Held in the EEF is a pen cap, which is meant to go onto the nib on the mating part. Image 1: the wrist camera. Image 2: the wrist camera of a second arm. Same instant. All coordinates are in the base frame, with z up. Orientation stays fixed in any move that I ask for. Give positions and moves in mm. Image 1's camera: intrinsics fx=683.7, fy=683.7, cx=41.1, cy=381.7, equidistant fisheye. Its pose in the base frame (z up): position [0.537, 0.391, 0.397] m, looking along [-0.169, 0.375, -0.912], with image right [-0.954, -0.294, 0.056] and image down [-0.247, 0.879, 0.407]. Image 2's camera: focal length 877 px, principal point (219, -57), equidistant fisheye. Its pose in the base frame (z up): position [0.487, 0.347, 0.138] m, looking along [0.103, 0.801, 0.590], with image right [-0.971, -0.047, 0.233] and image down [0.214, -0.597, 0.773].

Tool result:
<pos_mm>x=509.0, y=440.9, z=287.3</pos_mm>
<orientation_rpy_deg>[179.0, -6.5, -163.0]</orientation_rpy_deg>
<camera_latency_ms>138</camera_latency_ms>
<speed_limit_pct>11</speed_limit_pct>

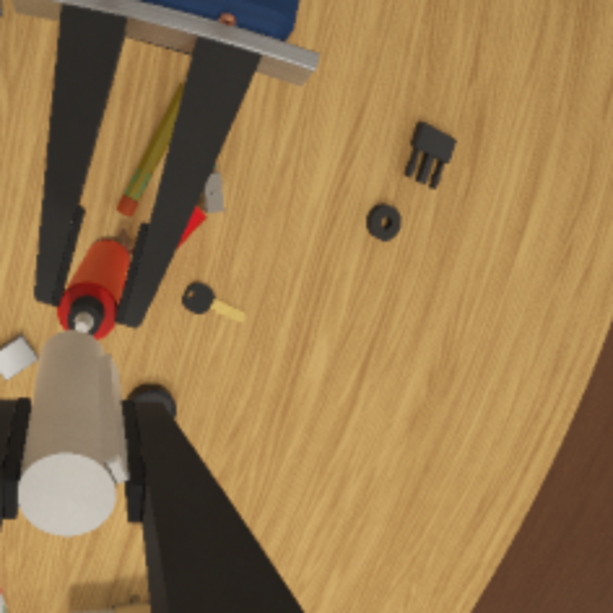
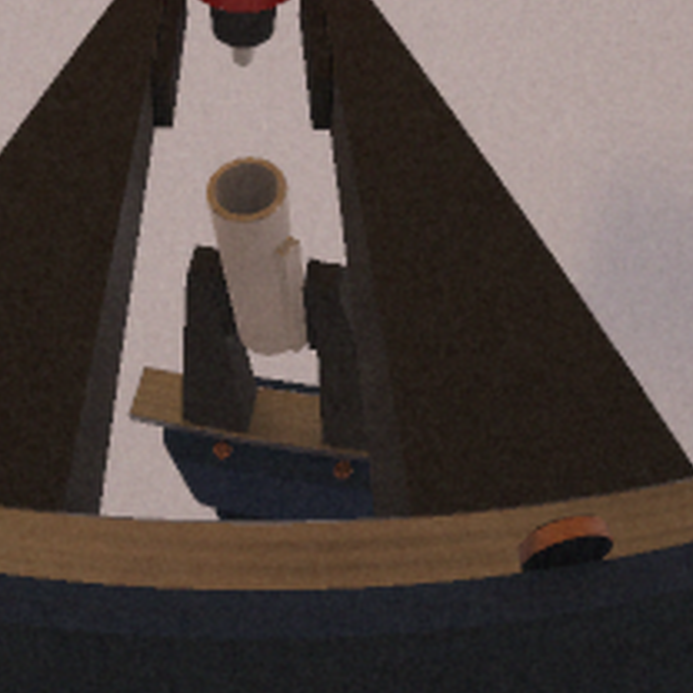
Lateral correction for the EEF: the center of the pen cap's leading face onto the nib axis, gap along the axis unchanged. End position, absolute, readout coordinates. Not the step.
x=509.7, y=442.3, z=287.1
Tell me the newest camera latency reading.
138 ms
